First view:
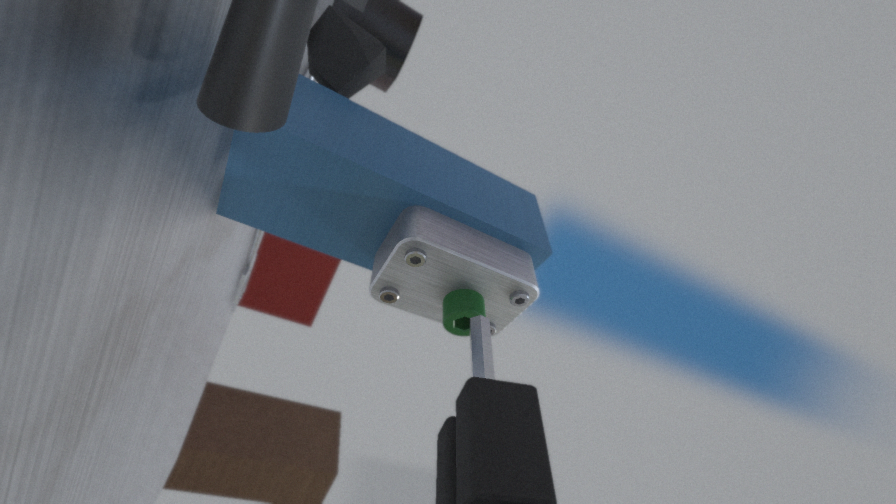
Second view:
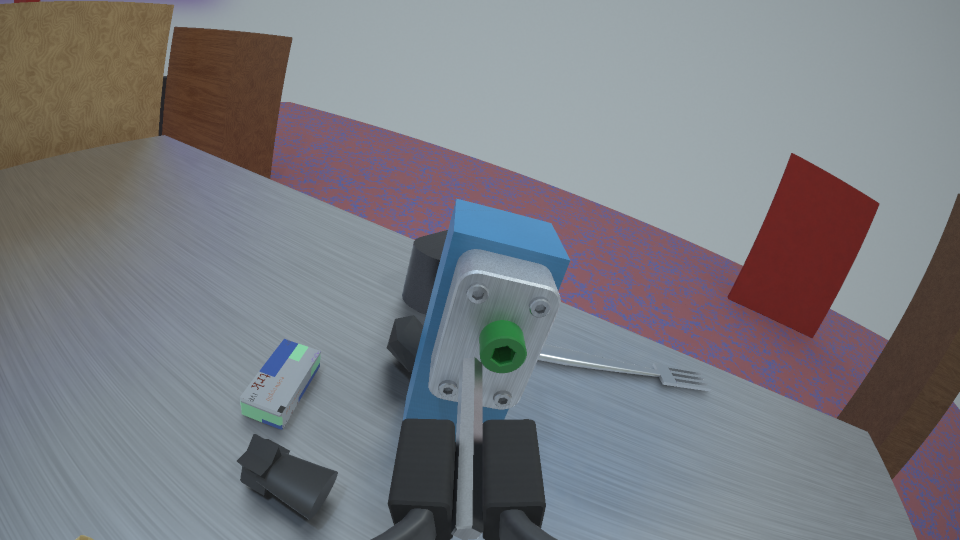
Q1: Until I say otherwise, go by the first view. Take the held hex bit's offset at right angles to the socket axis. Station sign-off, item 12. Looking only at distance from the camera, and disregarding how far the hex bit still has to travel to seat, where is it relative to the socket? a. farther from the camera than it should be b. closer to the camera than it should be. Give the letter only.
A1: b

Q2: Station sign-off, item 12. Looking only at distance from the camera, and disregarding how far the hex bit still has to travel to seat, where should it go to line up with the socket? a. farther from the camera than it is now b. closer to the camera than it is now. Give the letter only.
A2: a

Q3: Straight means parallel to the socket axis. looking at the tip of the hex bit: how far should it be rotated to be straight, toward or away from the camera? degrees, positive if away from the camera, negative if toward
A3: -2°

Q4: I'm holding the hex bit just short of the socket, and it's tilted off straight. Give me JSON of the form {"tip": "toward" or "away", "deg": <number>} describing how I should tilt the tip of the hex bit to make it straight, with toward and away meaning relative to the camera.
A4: {"tip": "toward", "deg": 2}

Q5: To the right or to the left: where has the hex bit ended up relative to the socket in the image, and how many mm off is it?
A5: To the right, 3.7 mm
